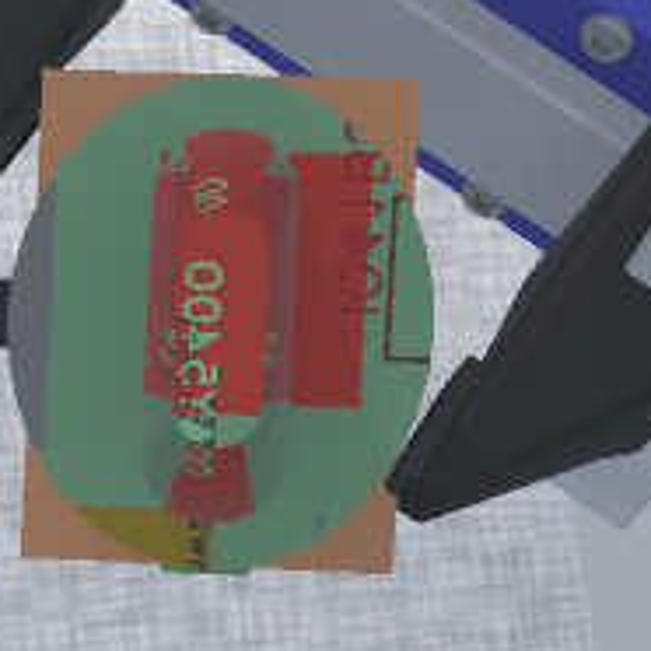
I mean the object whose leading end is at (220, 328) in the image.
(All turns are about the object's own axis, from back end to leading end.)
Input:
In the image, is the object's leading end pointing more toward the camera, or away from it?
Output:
toward
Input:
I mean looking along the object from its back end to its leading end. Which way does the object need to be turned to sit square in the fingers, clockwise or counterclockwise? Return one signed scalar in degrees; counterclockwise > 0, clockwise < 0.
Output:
+32
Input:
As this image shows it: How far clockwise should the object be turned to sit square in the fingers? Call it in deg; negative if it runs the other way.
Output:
+32
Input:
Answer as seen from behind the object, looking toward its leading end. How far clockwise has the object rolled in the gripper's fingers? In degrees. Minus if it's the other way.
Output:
+32
